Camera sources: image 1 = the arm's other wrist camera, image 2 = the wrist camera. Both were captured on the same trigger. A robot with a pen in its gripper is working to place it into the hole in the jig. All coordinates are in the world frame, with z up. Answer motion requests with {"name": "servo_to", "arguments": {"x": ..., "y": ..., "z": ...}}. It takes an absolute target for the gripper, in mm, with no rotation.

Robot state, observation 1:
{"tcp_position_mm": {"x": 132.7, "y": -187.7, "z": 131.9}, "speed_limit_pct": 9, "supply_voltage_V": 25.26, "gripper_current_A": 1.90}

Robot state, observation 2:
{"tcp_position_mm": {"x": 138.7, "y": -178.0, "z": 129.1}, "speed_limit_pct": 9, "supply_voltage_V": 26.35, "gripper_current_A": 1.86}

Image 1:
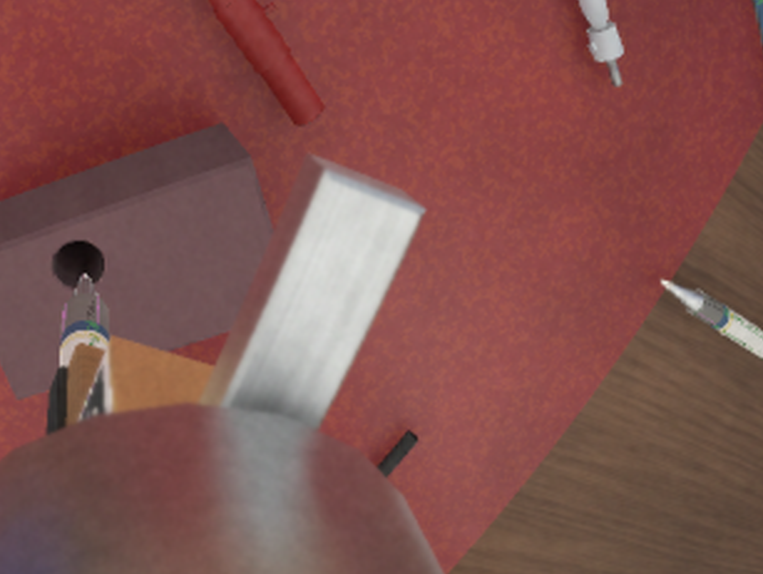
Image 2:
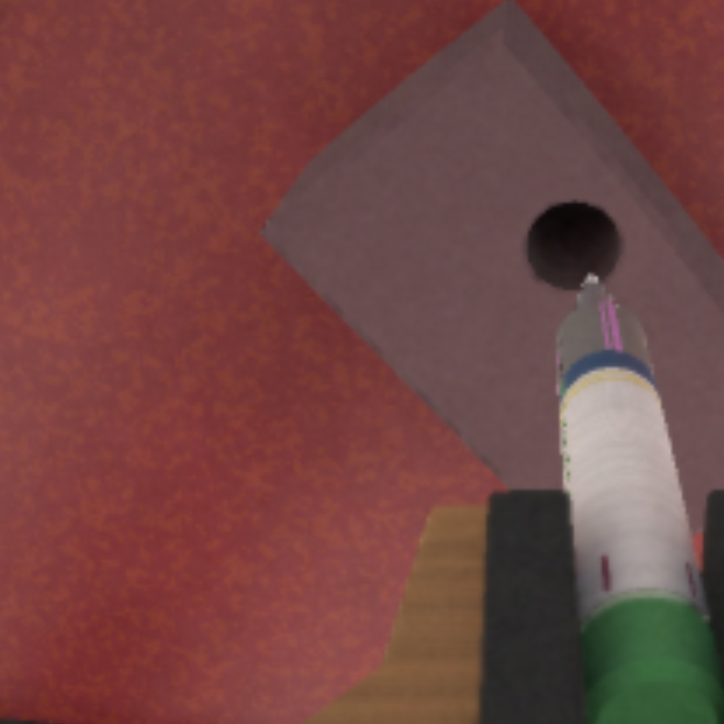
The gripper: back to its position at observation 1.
{"name": "servo_to", "arguments": {"x": 132.7, "y": -187.7, "z": 131.9}}
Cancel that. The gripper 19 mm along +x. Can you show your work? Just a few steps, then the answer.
Now at {"x": 138.7, "y": -178.0, "z": 129.1}
Move by {"x": 19.0, "y": 0.0, "z": 0.0}
x: 138.7 + 19.0 = 157.7
y: -178.0 + 0.0 = -178.0
z: 129.1 + 0.0 = 129.1
Final answer: {"name": "servo_to", "arguments": {"x": 157.7, "y": -178.0, "z": 129.1}}
